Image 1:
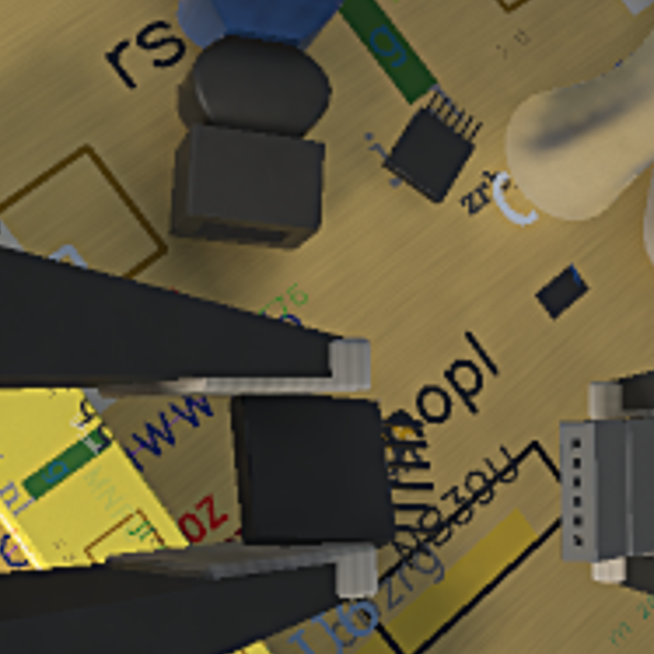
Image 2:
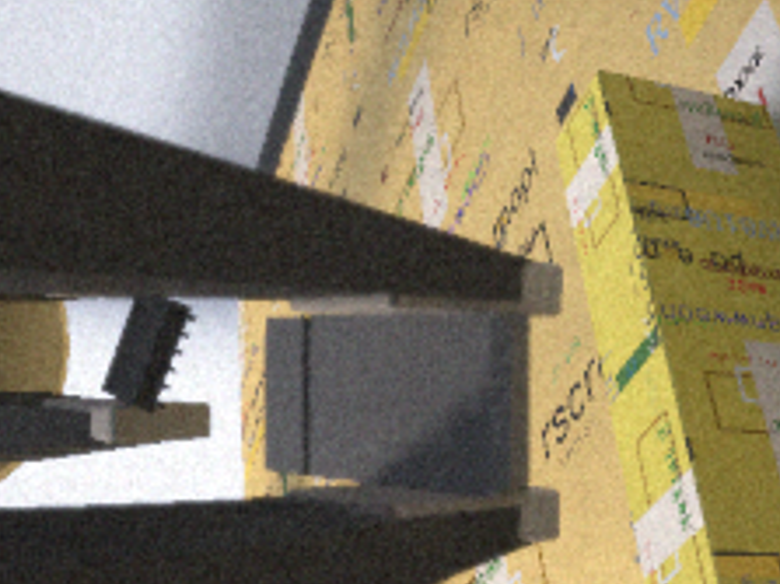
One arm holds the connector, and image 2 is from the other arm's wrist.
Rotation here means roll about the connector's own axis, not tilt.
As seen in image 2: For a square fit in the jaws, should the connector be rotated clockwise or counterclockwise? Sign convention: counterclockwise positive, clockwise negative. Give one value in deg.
+19
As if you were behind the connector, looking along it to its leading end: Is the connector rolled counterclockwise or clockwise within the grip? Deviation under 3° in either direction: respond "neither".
Counterclockwise
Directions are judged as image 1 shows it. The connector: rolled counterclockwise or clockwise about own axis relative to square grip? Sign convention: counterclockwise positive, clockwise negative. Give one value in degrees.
+19
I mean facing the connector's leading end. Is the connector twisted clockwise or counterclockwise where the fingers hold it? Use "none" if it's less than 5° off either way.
Clockwise
